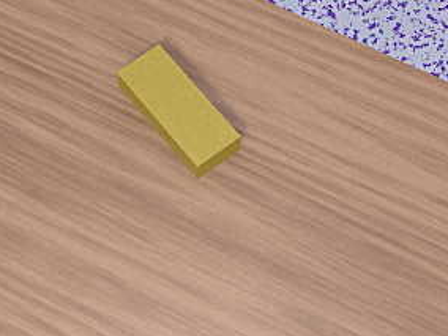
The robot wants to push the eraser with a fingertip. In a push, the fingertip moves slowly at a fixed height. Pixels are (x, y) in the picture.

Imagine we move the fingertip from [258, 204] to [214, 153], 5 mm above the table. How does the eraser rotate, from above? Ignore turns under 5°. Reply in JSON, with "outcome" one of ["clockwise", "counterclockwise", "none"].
{"outcome": "none"}
